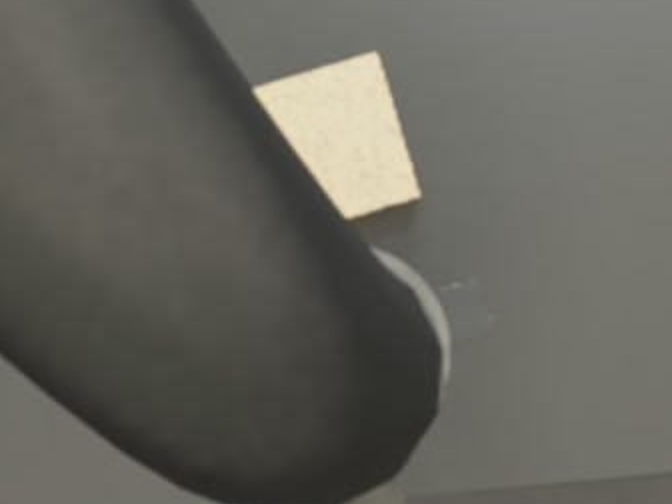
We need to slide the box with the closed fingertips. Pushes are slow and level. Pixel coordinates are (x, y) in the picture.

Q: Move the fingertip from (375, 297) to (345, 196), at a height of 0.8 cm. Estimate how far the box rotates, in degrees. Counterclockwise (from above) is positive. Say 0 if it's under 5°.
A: 0
